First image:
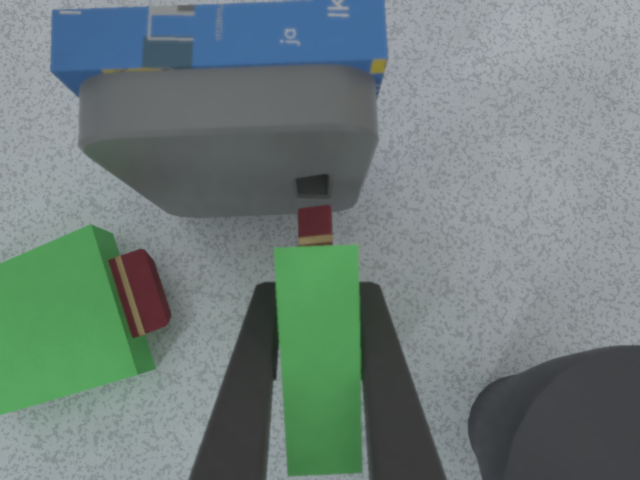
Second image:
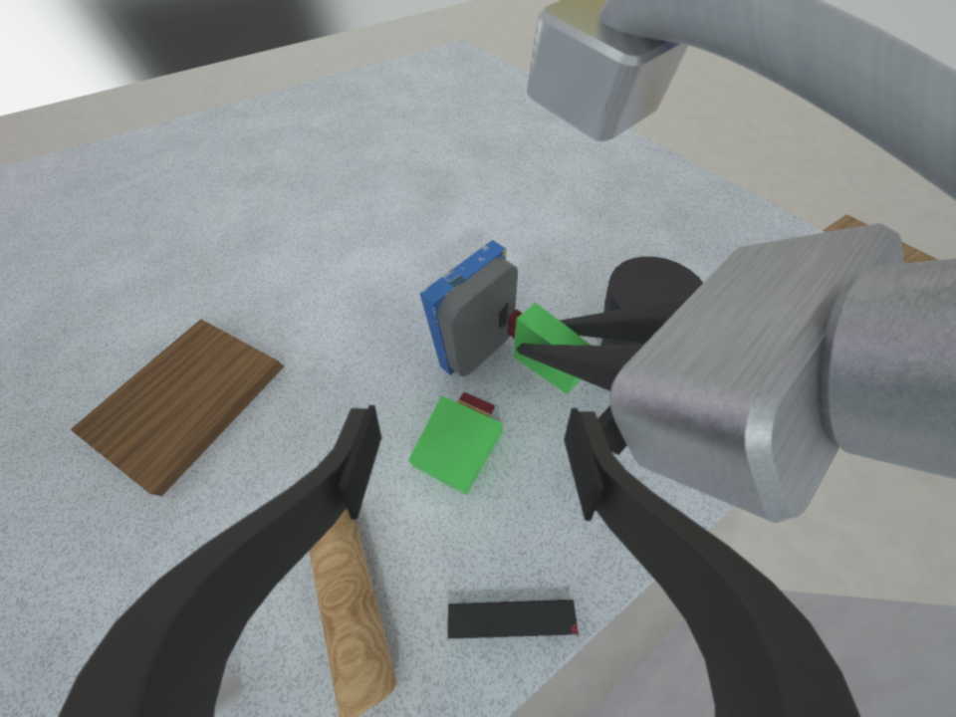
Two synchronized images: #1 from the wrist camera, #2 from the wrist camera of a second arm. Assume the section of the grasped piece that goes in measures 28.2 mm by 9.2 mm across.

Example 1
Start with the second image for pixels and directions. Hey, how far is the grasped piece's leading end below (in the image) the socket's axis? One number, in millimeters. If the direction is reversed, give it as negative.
-0.2
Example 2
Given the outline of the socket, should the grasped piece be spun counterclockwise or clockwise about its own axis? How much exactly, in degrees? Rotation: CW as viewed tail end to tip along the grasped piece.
0°
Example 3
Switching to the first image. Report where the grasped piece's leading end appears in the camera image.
[314, 214]
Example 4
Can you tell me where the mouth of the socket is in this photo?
[312, 188]
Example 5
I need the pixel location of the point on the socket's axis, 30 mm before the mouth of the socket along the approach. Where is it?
[316, 291]
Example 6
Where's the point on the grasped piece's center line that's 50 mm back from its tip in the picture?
[321, 392]
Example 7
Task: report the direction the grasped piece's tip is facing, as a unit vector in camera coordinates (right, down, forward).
[-0.04, -0.99, 0.14]
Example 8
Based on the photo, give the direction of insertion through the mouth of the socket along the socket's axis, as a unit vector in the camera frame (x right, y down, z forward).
[-0.04, -0.99, 0.14]
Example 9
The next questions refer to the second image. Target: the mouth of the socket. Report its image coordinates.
[503, 317]
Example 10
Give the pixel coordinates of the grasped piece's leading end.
[511, 322]
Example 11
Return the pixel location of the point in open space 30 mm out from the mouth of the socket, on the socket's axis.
[533, 338]
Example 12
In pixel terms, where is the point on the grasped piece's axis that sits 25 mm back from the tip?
[536, 340]
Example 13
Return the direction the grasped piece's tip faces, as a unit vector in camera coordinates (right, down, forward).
[-0.72, -0.58, 0.39]
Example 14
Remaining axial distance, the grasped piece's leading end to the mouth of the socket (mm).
7.9 mm
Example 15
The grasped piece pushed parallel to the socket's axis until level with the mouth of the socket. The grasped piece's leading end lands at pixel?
[503, 317]
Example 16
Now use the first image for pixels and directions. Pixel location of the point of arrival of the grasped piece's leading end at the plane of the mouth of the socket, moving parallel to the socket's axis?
[313, 188]
